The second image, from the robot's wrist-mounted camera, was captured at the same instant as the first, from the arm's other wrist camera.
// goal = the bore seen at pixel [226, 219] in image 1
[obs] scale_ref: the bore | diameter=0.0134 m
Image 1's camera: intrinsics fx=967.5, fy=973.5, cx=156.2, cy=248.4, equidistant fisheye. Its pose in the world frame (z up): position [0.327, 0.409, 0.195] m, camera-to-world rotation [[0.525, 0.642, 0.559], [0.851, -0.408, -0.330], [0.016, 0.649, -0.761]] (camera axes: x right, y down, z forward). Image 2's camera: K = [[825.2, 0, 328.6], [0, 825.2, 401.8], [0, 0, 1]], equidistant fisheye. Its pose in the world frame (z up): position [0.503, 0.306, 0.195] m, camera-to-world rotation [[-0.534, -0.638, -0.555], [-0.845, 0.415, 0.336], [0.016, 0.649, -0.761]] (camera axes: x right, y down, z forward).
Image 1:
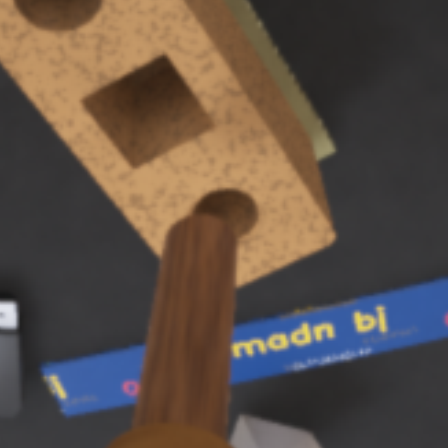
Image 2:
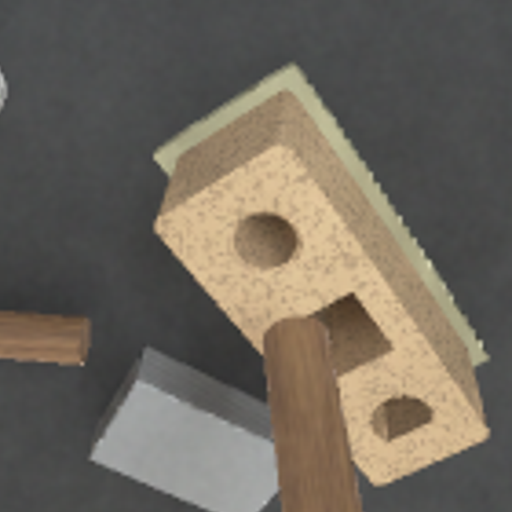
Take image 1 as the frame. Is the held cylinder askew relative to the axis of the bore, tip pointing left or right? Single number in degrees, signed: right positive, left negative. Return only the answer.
6
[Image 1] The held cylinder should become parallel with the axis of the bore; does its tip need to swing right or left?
Left
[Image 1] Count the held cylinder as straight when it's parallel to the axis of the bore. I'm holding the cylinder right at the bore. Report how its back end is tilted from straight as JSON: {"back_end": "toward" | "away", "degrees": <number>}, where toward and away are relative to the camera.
{"back_end": "toward", "degrees": 9}
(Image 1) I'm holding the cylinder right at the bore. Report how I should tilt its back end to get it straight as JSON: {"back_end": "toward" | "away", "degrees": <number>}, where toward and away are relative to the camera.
{"back_end": "away", "degrees": 9}
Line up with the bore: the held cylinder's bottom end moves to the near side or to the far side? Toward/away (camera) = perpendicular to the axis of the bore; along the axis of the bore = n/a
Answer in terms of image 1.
Far side
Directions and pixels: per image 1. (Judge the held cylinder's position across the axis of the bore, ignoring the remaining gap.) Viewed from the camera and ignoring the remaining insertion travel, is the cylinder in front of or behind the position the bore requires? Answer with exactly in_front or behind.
in_front
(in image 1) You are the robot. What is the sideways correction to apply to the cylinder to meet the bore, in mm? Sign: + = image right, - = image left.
+5.2 mm
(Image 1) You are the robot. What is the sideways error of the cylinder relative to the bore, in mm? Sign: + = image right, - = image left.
-5.2 mm
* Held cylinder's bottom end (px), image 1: (200, 246)
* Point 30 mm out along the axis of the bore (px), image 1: (238, 327)
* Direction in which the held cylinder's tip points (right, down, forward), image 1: [0.10, -0.53, 0.84]
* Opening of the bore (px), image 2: (265, 244)
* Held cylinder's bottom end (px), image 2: (295, 340)
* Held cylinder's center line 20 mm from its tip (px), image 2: (307, 418)
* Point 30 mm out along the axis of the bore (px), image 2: (256, 327)
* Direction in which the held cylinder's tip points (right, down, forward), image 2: [-0.13, -0.74, 0.66]
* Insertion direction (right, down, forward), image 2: [-0.02, -0.65, 0.76]
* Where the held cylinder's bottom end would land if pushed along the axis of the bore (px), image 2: (297, 284)
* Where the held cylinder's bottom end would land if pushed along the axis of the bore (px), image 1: (195, 177)
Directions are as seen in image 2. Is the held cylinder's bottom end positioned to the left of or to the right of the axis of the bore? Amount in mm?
Right, 7.3 mm
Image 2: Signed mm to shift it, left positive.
7.3 mm
